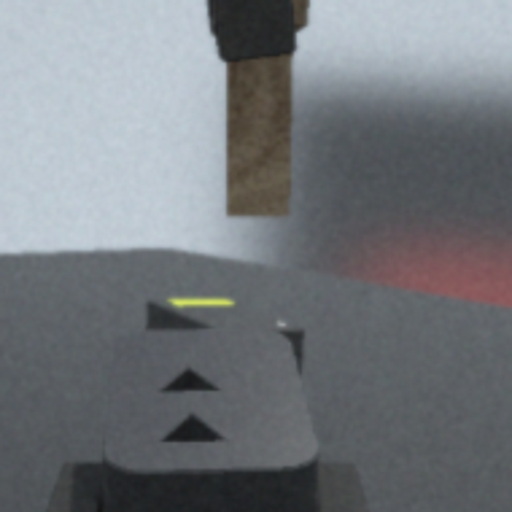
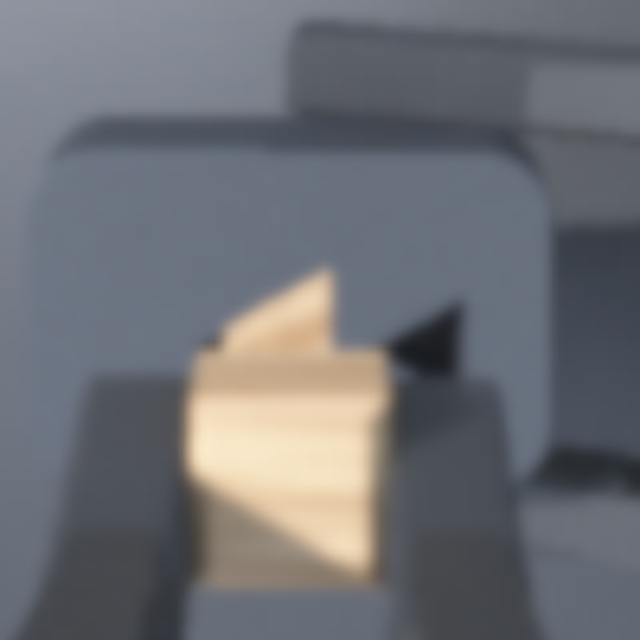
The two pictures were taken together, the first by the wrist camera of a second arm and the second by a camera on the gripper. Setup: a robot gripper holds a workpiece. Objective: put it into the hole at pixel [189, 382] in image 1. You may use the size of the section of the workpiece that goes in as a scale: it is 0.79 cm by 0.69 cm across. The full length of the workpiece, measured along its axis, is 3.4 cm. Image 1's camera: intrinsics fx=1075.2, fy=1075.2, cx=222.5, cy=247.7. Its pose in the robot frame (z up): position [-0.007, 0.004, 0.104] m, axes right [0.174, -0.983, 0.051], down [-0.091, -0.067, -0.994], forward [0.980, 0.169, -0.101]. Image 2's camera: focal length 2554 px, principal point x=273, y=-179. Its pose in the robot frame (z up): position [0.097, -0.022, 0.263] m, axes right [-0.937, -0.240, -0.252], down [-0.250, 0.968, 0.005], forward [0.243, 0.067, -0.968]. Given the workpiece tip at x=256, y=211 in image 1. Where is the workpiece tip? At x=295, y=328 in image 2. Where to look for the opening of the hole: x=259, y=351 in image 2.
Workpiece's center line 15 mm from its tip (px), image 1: x=257, y=94
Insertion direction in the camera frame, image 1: [-0.01, 0.94, 0.33]
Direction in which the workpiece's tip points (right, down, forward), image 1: [0.00, 0.94, 0.33]
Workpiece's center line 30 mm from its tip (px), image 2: x=289, y=473
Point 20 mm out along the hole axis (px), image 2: x=251, y=428
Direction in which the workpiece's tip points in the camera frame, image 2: [0.02, -0.07, 1.00]
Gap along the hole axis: 25.6 mm
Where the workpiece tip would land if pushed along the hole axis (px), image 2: x=298, y=241
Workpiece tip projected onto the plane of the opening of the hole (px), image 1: x=253, y=391
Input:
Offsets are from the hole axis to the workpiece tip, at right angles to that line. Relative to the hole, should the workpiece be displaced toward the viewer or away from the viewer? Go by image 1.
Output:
Away from the viewer
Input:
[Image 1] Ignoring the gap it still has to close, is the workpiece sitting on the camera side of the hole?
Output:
Yes
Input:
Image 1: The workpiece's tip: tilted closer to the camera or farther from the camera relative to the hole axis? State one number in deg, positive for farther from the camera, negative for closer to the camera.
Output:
0
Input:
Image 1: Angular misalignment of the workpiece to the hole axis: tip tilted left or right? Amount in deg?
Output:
Right, 1°
